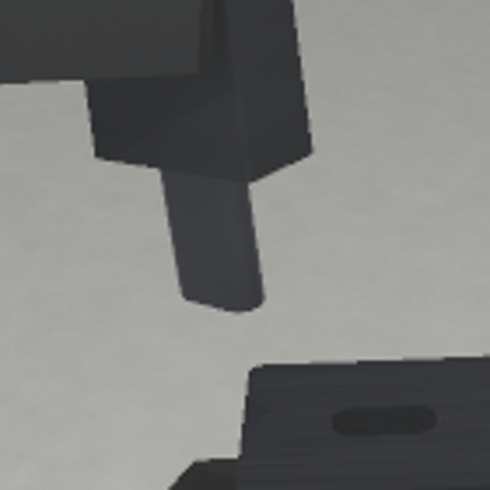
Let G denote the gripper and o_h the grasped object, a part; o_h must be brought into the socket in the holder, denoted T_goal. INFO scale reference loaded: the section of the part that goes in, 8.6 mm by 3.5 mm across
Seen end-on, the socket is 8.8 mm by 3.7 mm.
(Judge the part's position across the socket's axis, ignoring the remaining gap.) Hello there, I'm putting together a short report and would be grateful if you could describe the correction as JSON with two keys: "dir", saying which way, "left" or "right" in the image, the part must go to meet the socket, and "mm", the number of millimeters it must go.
{"dir": "right", "mm": 12.3}
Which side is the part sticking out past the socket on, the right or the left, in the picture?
left
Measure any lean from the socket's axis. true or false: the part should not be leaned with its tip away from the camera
false
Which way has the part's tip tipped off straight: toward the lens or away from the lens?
Toward the lens, by 6°.
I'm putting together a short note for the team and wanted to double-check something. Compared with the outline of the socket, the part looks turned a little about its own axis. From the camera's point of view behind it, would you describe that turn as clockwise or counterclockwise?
Clockwise
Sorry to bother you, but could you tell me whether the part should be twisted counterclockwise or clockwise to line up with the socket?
Counterclockwise
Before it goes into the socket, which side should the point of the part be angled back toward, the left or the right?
It should be angled back toward the left.
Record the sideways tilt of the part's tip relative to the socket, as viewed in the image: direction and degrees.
Right, 3°
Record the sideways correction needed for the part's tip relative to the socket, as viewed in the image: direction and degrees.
Left, 3°
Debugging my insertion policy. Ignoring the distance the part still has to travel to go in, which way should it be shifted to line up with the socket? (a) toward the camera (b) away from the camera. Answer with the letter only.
a
